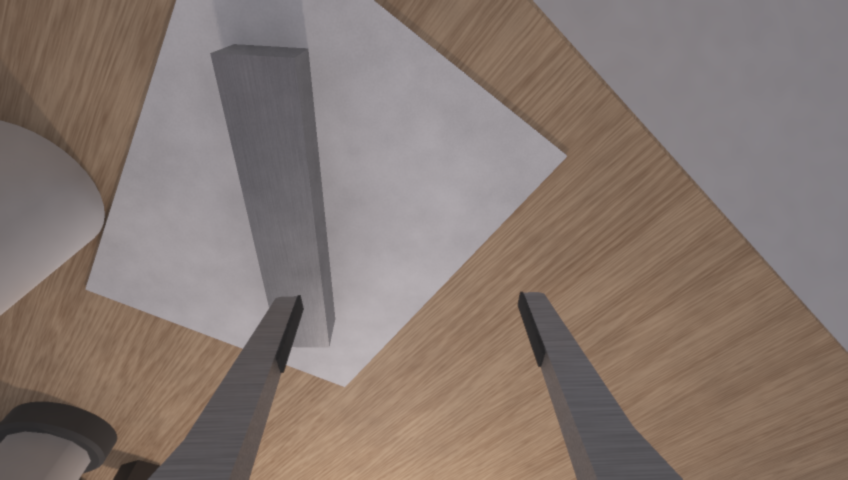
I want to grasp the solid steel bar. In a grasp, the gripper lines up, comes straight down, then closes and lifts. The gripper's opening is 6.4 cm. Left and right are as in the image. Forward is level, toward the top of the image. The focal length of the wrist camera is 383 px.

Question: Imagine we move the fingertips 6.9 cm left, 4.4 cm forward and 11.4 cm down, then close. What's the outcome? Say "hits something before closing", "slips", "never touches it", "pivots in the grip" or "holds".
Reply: pivots in the grip
